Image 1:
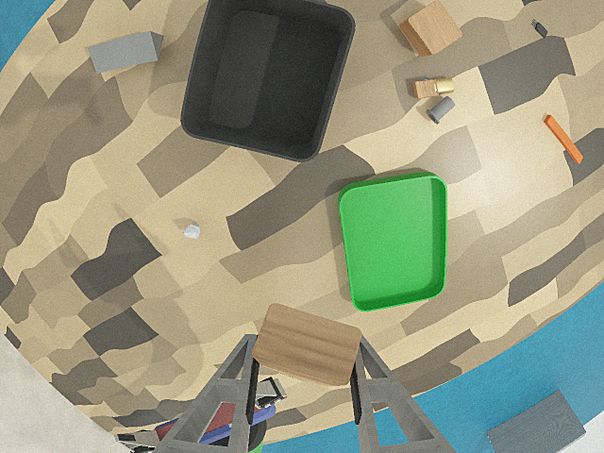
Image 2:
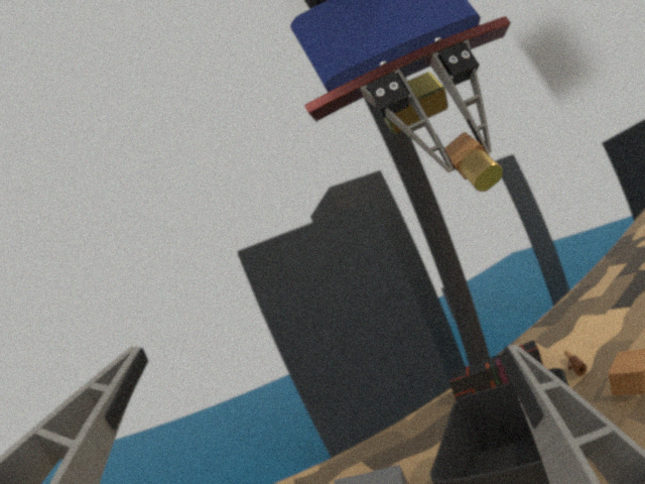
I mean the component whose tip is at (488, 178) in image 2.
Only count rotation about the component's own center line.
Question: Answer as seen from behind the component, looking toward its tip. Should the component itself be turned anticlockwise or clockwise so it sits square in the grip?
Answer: anticlockwise
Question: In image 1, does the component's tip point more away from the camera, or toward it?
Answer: away
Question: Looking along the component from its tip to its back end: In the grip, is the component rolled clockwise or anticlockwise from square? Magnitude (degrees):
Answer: 17.5 deg anticlockwise
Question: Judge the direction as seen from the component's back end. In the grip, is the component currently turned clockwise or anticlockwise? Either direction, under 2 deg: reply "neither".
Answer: clockwise
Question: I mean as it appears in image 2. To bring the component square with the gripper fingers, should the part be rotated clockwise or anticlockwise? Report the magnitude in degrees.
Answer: 17.5 deg clockwise
